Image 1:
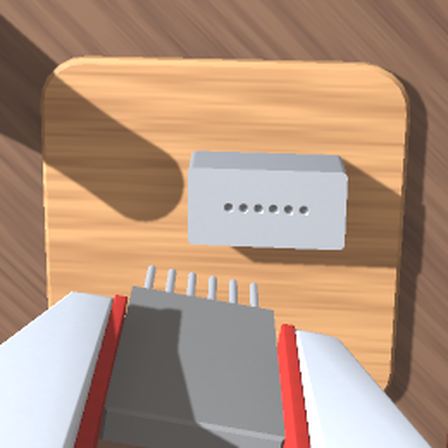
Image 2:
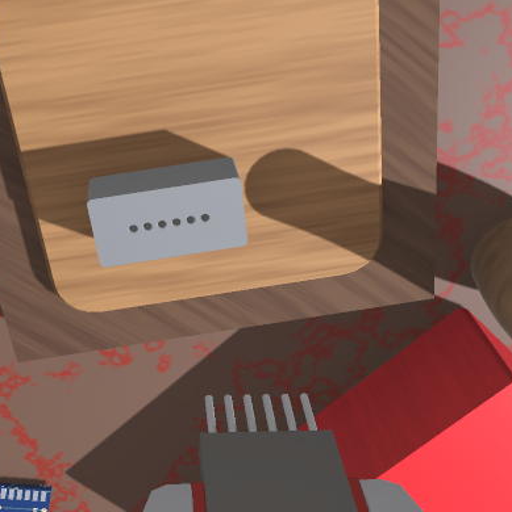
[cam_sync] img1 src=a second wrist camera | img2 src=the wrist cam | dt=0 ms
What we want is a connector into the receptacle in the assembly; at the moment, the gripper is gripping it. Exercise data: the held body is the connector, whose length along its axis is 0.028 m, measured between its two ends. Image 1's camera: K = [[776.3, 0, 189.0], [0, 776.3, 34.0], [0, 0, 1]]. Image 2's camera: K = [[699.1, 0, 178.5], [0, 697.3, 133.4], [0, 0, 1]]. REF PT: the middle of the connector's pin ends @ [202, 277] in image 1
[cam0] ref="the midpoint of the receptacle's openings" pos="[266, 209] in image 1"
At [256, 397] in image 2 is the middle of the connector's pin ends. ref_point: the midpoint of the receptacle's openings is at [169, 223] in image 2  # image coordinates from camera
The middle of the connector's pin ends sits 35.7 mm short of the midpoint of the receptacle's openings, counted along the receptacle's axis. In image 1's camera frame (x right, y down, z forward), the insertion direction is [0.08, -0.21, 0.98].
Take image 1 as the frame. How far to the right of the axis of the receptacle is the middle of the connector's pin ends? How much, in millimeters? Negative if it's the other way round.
-9
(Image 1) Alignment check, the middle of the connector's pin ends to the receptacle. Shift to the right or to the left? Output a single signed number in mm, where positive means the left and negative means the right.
-9
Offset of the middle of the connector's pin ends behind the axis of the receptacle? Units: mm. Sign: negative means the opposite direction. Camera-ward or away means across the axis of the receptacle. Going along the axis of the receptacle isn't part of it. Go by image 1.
-7
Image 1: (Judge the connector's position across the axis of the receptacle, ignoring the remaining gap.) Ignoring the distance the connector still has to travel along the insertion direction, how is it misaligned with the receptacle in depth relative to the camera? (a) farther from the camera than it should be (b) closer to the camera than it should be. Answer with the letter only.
b
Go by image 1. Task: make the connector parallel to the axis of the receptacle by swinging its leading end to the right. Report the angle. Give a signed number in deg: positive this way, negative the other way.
1
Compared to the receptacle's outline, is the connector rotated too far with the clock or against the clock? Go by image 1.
with
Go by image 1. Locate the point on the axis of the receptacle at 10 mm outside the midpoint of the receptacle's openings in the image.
[267, 236]
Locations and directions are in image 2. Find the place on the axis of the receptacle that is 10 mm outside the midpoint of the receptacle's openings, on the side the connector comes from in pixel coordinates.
[172, 255]
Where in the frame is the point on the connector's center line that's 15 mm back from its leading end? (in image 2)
[275, 495]
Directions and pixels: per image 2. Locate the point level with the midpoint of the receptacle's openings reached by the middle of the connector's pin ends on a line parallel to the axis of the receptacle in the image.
[222, 248]
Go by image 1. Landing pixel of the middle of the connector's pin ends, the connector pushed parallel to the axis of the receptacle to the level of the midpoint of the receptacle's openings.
[215, 169]
